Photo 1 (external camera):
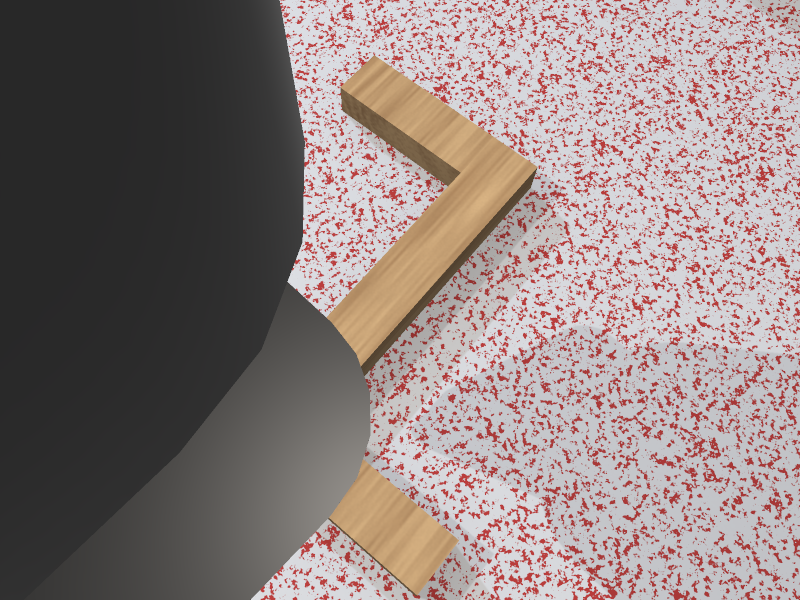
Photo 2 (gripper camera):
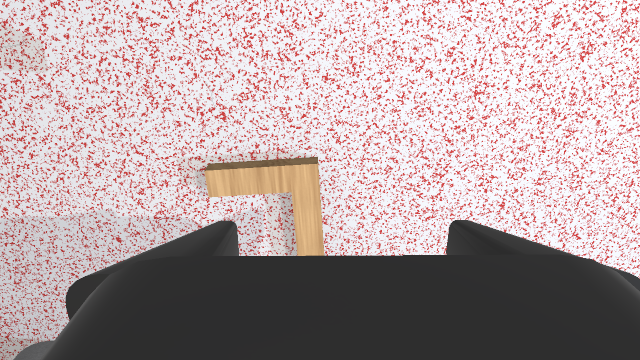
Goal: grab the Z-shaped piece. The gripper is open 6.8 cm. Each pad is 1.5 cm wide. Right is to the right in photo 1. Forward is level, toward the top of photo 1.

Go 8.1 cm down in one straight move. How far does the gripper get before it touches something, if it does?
All the way
